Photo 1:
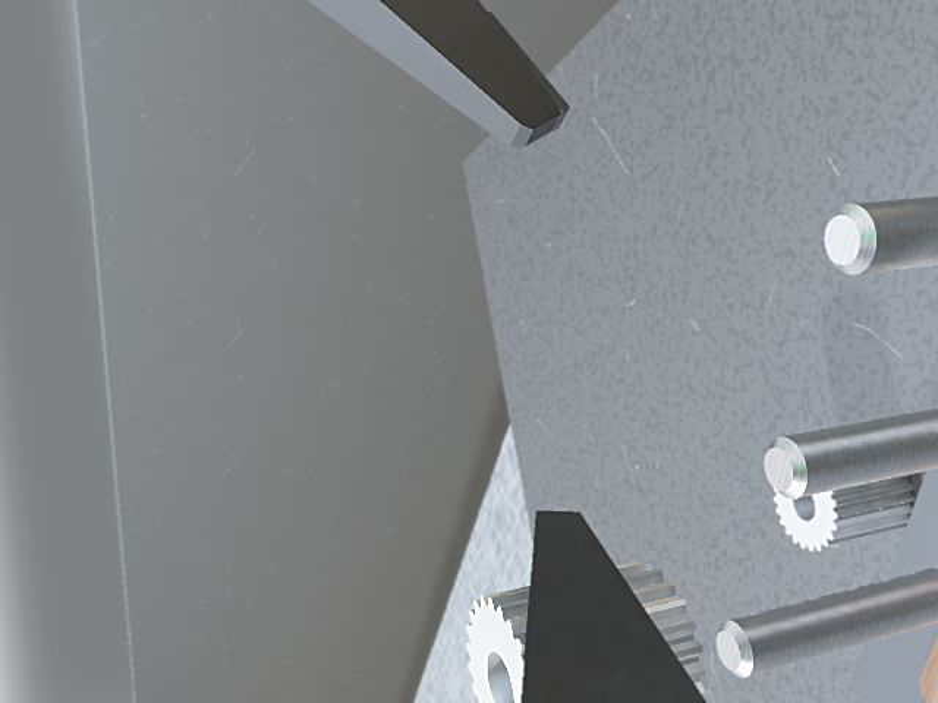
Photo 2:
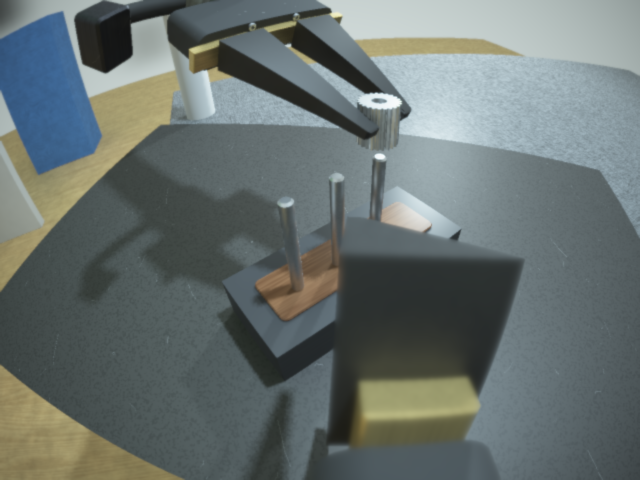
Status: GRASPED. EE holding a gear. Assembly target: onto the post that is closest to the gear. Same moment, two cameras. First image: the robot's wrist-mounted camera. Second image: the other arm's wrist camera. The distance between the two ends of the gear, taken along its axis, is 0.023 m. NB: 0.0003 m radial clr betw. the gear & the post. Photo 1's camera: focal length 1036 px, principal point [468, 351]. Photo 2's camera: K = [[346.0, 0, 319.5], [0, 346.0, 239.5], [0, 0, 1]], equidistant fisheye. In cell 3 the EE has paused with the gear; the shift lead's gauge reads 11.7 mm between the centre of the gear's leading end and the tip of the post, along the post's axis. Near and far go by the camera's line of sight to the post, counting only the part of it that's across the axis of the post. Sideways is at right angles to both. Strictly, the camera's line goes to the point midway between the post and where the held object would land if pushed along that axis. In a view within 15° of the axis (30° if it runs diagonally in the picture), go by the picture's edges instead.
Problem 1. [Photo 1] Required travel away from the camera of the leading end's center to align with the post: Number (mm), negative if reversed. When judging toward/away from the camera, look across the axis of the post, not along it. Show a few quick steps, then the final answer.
Photo 1: leading end at [657, 643], post at [728, 650]
Photo 2: leading end at [377, 140], post at [379, 156]
Let g be the gap along the axis, d the offset away from photo 1's camera, and s the offset downward in photo 1
s ≈ -3.3 mm
In photo 1 it looks 8.8 mm out along the axis: 0.85 g + 0.52 d + 0.01 s = 8.8
In photo 2 it looks -1.7 mm across the axis (right is positive): 0.99 d - 0.14 s = -1.7
Solving: g = 11.7 mm, d = -2.2 mm
Final answer: +2.2
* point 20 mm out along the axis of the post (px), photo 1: [604, 684]
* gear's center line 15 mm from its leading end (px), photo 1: [559, 669]
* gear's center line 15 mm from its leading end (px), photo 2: [378, 115]
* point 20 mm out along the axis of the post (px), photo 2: [381, 124]
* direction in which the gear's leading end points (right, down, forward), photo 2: [0.05, 0.72, 0.70]
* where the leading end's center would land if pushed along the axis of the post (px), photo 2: [376, 159]
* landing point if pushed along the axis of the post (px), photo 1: [729, 625]
